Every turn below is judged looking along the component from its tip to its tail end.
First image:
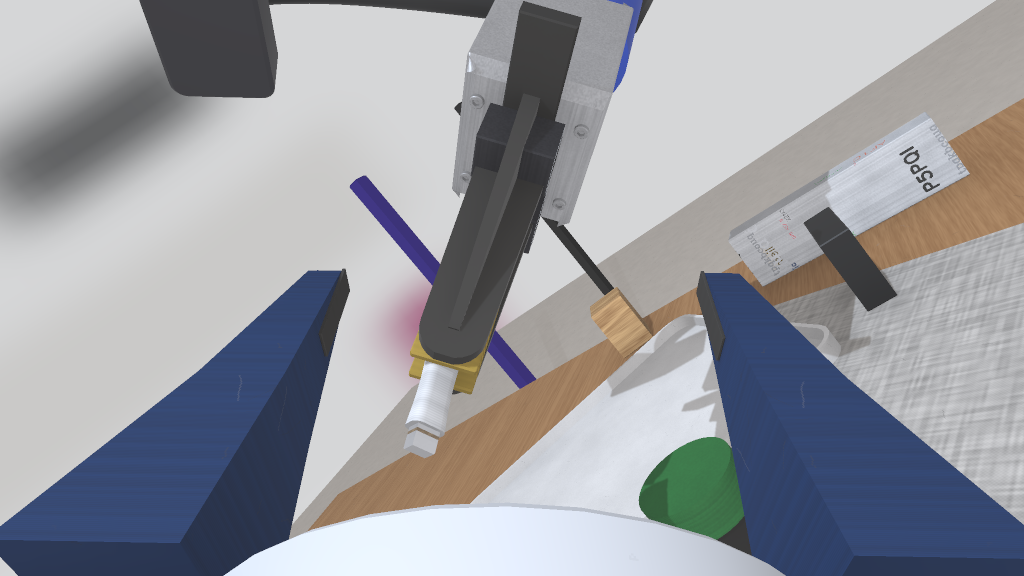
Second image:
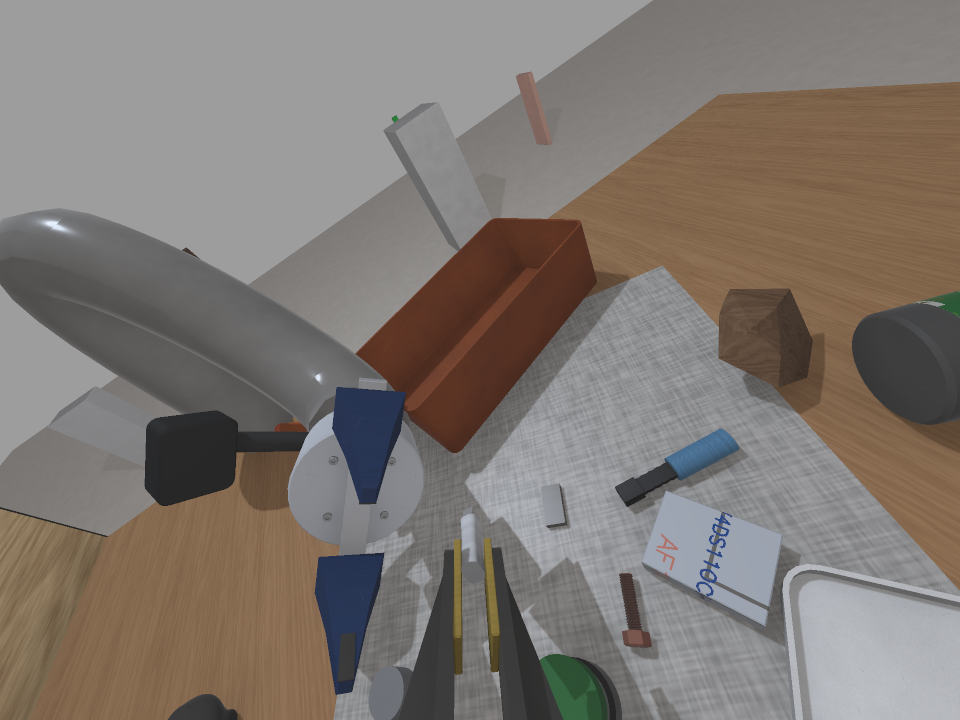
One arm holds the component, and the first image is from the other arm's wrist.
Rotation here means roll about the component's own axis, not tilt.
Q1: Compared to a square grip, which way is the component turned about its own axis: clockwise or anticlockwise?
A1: Clockwise
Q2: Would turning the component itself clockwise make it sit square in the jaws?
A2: No
